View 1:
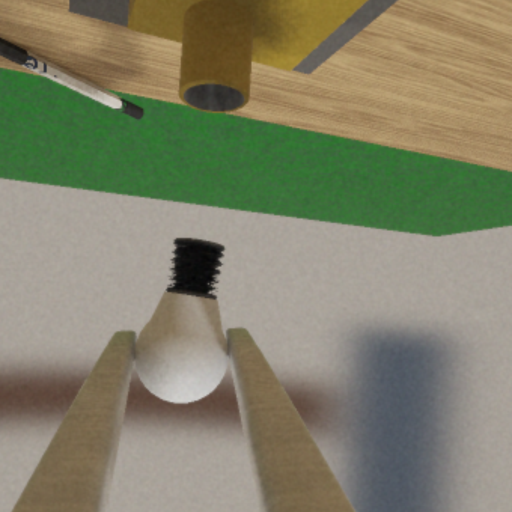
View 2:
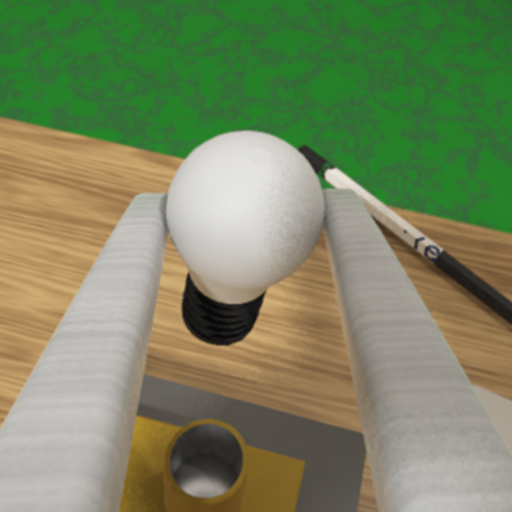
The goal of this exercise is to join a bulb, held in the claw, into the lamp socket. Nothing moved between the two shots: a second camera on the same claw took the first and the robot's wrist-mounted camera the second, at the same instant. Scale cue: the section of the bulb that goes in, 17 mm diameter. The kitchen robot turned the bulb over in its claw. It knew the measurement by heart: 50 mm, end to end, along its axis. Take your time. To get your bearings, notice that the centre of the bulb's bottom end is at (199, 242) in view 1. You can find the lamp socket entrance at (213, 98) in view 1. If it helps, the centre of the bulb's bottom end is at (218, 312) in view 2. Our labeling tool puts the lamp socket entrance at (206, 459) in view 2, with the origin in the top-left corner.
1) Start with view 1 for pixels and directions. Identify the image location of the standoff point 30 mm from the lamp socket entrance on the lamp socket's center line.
(207, 202)
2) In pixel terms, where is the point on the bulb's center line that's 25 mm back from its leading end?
(187, 321)
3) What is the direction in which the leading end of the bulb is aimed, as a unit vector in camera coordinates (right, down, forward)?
[0.16, -0.99, 0.05]
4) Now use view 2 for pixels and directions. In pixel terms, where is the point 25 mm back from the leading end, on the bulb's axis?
(236, 243)
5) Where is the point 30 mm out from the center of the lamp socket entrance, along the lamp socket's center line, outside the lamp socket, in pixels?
(211, 400)
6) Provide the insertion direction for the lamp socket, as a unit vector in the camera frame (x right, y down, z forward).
[-0.11, 0.73, 0.68]
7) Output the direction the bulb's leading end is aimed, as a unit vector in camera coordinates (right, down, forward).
[-0.21, 0.71, 0.67]
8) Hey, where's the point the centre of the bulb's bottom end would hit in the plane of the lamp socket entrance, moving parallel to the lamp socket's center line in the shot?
(211, 398)
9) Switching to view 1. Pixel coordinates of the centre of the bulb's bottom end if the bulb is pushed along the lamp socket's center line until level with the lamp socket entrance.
(208, 119)
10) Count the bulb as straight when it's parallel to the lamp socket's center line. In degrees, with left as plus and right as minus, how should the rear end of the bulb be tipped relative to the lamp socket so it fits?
-5°
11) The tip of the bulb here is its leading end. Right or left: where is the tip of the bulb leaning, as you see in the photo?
right
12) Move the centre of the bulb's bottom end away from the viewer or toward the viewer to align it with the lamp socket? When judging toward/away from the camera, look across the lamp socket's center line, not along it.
toward
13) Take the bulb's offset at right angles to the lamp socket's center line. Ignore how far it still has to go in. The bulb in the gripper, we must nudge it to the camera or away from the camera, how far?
To the camera, 15.1 mm.
